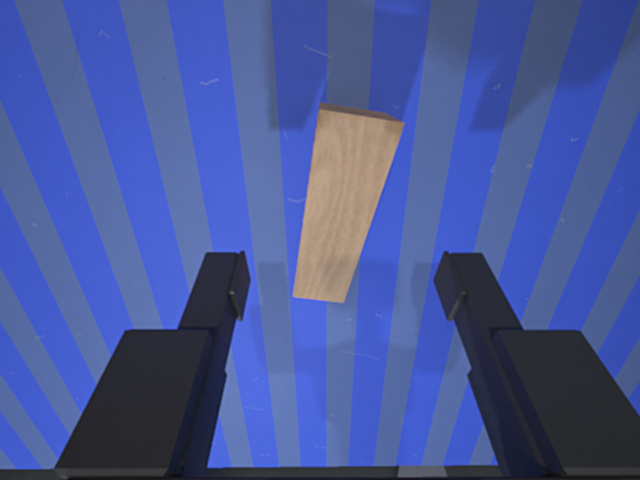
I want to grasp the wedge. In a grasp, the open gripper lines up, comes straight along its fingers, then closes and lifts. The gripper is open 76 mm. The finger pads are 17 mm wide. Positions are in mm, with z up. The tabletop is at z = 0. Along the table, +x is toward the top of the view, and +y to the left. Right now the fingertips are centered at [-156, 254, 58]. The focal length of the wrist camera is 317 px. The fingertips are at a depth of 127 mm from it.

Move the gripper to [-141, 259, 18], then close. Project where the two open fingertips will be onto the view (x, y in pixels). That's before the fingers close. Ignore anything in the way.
[251, 195] and [406, 196]

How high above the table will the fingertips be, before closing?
18 mm

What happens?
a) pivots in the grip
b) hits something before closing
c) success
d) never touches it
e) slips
c

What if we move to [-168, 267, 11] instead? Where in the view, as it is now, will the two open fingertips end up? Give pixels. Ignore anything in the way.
[243, 239] and [382, 239]

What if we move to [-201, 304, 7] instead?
[190, 285] and [315, 285]

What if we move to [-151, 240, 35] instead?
[288, 229] and [454, 229]

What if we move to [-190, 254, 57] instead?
[256, 328] and [424, 328]
